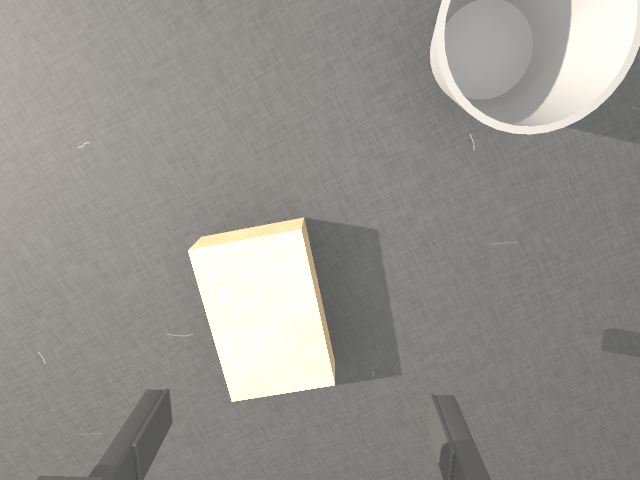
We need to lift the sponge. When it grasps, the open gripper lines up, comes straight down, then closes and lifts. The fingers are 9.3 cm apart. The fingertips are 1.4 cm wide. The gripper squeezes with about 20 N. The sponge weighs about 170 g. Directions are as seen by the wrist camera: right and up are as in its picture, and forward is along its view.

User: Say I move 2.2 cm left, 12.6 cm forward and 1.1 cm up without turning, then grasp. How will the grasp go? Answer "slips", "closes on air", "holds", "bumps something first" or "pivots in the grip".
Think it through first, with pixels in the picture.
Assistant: Open fingertips: (201, 316) and (345, 318)
Their height above the table: 2.0 cm
Way in: clear.
The fingers overlap it by 1.0 cm from their tips.
Width at the pads: 7.2 cm
Once gripped, the pads press on it about 10° from head-on.
Weight: about 170 g
Center of mass: (267, 310), 0.3 cm horizontally from the middle of where it's gripped
The pads can hold that.
Answer: holds
